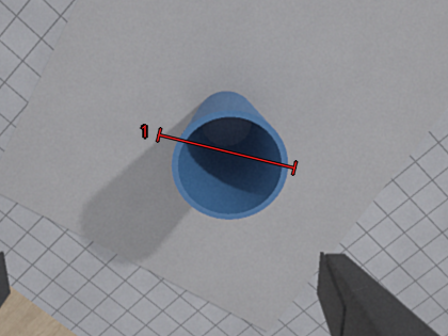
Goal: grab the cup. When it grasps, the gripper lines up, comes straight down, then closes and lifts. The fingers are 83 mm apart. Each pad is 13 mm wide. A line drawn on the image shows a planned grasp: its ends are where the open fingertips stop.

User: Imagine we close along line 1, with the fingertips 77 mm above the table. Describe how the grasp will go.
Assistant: It's held firmly, and lifts cleanly.
